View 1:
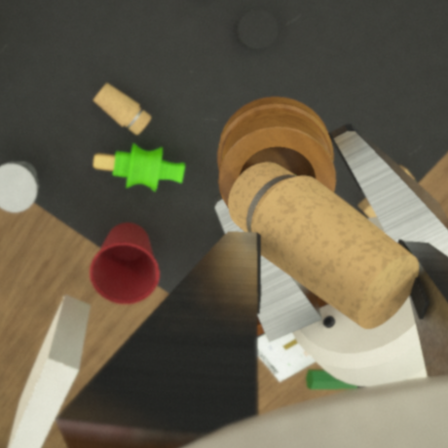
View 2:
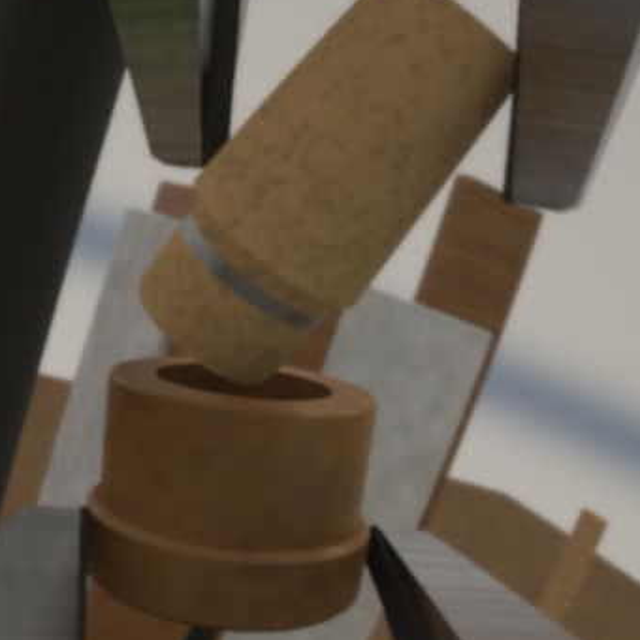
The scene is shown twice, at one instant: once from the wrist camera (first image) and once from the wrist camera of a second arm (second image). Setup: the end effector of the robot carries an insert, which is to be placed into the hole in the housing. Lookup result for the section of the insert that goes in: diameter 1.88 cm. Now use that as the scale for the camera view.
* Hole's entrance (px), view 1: [277, 182]
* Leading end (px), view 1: [257, 195]
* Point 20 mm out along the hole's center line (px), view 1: [280, 220]
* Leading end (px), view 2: [204, 330]
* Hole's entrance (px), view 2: [244, 380]
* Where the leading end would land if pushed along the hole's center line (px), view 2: [199, 374]
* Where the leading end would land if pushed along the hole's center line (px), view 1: [257, 186]
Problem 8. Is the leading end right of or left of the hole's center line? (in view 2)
Left
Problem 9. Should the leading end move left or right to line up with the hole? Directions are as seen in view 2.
Right
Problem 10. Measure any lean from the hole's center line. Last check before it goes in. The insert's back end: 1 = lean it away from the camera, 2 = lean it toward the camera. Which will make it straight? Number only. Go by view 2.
1
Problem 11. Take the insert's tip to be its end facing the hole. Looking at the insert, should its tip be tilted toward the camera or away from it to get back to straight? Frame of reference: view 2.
toward
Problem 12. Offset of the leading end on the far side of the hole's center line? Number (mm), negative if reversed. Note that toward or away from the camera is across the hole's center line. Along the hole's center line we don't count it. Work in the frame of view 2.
1.0
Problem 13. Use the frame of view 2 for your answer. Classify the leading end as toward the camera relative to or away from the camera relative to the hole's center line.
Away
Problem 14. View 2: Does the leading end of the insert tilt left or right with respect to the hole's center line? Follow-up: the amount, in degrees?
31° left
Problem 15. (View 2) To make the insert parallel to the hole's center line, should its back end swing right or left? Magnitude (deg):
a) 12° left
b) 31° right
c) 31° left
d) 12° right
c
